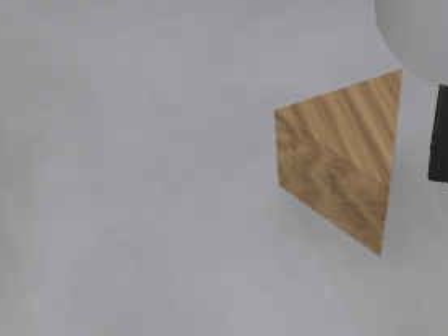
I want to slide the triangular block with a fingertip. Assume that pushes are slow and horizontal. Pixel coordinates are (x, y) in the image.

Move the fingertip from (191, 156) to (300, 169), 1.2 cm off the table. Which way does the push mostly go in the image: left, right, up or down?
right

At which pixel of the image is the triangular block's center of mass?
(352, 160)

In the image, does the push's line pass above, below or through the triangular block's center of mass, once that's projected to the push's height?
Through it

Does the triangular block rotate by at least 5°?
No.
